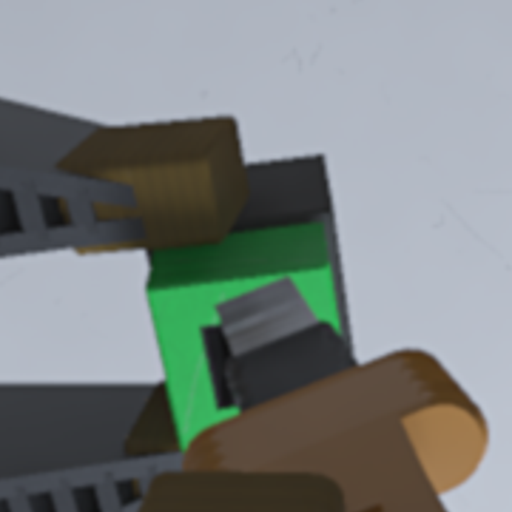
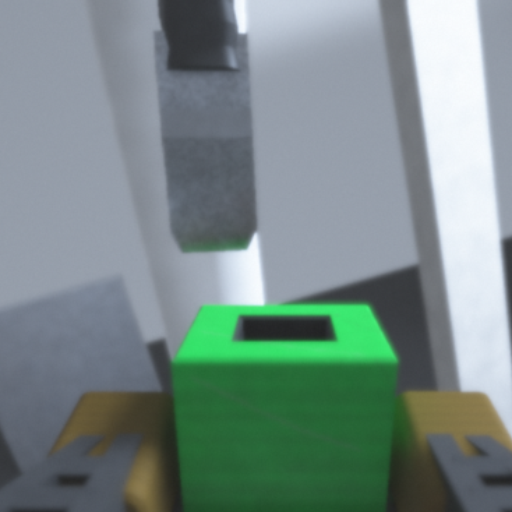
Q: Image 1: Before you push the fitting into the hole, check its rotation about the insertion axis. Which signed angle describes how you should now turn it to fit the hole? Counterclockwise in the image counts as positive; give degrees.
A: -12°
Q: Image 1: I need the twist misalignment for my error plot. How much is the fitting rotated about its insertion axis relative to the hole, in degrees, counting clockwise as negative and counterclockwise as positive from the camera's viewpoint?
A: 12°
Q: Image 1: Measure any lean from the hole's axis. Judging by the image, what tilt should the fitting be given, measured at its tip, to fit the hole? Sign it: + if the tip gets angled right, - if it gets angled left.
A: 8°
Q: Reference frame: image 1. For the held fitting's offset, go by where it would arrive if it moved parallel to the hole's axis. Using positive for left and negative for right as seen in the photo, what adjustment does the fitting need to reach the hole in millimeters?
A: +1.0 mm
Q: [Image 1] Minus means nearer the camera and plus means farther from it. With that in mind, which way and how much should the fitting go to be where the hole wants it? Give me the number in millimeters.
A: +7.5 mm
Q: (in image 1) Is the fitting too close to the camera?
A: Yes.
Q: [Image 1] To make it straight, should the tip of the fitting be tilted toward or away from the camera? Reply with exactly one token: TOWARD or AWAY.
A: TOWARD
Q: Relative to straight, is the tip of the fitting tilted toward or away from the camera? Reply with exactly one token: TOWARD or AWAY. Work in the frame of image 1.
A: AWAY
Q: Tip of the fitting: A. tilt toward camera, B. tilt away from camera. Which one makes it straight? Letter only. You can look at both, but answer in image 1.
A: A
